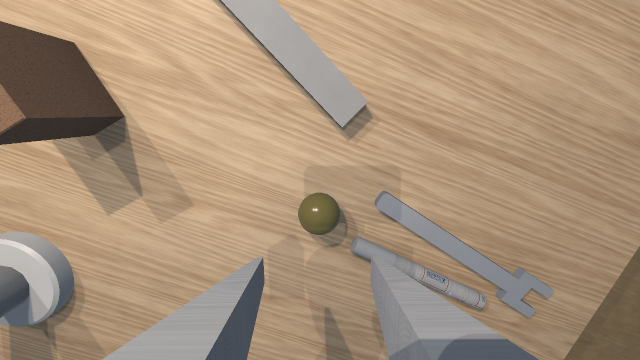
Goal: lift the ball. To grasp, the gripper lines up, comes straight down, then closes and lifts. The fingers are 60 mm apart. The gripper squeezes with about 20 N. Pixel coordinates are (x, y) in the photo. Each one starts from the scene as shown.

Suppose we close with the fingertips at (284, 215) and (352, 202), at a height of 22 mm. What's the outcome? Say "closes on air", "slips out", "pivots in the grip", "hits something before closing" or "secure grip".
secure grip

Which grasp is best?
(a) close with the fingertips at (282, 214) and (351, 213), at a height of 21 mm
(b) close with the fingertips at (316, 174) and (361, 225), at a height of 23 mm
(a)

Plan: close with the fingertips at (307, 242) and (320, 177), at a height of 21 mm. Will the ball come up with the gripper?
Yes
